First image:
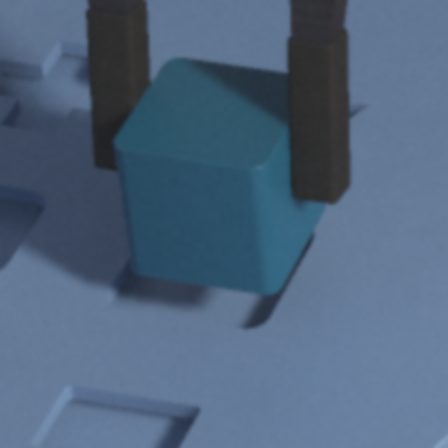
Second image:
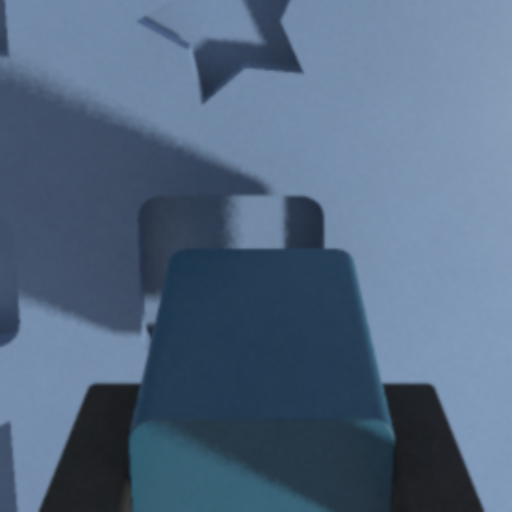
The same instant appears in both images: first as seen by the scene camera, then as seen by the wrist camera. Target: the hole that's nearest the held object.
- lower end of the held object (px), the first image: (229, 237)
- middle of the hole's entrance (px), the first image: (211, 265)
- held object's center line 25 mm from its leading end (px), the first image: (215, 122)
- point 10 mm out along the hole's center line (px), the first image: (206, 221)
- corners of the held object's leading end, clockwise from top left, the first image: (184, 179), (330, 201), (276, 298), (126, 273)
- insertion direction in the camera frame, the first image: [0.02, 0.81, 0.59]
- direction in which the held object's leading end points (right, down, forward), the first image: [0.02, 0.81, 0.59]
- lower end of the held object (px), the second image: (261, 330)
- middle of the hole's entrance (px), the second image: (231, 279)
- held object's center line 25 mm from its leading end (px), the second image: (261, 506)
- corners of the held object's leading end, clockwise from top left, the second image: (167, 248), (355, 248), (350, 409), (172, 409)
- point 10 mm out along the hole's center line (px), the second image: (228, 326)
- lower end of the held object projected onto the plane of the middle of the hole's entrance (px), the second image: (261, 289)
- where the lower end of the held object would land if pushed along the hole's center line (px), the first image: (233, 276)
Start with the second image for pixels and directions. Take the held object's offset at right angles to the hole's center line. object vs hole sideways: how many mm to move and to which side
5.0 mm, left
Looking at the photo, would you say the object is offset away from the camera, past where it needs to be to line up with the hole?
Yes
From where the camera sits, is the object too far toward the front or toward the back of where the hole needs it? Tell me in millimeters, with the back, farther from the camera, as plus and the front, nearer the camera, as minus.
+1.6 mm
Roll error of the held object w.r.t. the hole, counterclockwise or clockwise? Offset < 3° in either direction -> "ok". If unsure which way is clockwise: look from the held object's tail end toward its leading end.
ok
